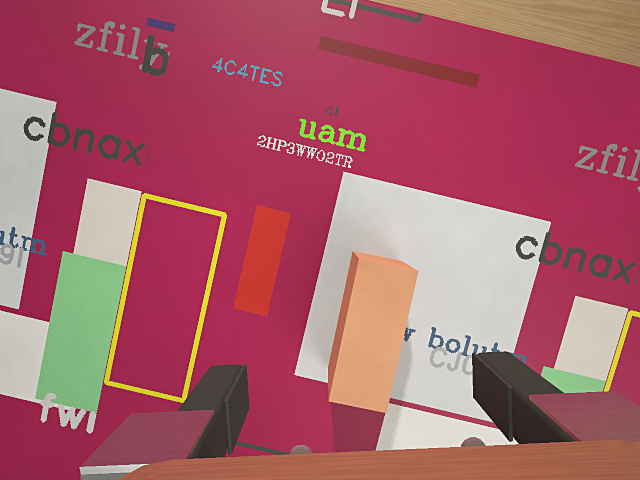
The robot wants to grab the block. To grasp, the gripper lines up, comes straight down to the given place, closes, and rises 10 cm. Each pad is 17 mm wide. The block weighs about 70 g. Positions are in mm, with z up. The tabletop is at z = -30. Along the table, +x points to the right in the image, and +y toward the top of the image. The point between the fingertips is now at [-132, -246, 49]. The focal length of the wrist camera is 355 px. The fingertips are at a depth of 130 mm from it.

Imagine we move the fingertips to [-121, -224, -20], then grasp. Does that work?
Yes
